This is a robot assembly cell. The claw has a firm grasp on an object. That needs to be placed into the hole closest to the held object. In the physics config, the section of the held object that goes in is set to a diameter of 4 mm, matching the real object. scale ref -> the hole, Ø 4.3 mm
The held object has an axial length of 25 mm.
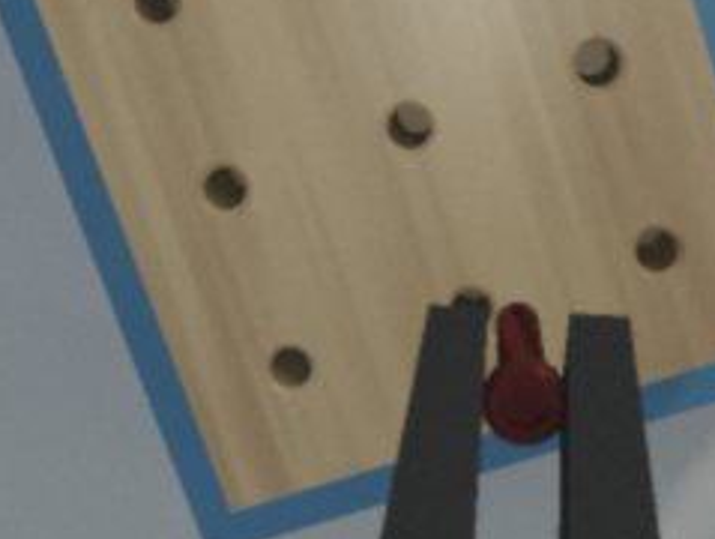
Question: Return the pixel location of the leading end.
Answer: (517, 322)

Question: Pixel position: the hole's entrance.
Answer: (471, 312)

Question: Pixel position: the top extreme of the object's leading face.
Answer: (517, 301)

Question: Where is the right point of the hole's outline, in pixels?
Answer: (492, 312)

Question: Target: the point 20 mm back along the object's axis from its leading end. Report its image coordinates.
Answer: (523, 388)

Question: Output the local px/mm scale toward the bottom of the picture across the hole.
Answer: 9.7

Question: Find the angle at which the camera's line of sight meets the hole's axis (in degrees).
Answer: 14°

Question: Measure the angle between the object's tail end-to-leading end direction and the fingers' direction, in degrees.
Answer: 33°

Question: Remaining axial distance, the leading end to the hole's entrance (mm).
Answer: Unclear from nearly end-on: about 12 to 27 mm. A look from the side would help.

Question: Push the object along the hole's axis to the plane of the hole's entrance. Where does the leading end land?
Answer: (515, 282)

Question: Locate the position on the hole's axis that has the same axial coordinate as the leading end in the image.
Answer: (467, 355)

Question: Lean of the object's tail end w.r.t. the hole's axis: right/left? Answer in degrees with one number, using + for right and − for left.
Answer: +1

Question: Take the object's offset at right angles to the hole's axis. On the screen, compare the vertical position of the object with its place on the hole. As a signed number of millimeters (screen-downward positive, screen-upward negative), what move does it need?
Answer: +3.0 mm

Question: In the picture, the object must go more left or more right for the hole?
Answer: More left
